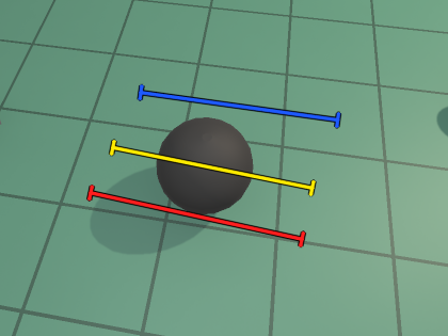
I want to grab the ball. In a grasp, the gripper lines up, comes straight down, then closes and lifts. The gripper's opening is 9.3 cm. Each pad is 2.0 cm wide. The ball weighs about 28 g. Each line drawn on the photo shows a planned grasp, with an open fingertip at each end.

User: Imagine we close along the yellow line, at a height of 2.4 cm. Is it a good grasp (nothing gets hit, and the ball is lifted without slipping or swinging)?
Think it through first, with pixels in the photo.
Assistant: Open fingertips: (112, 147) and (312, 188)
Way in: clear.
The fingers overlap it by 2.0 cm from their tips.
Width at the pads: 4.3 cm
Once gripped, the pads press on it about 10° from head-on.
Weight: about 28 g
Center of mass: (204, 166), 0.2 cm horizontally from the middle of where it's gripped
The pads can hold that.
Answer: Yes.
